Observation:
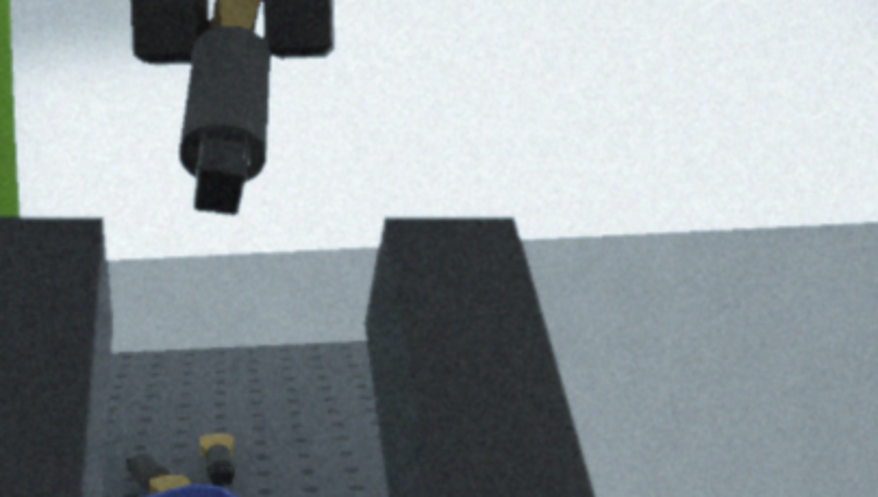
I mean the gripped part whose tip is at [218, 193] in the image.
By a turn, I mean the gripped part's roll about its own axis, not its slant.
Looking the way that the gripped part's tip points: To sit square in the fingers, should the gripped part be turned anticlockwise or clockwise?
clockwise
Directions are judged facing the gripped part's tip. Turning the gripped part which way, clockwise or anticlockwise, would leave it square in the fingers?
anticlockwise
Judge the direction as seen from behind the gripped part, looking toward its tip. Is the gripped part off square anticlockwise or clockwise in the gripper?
anticlockwise
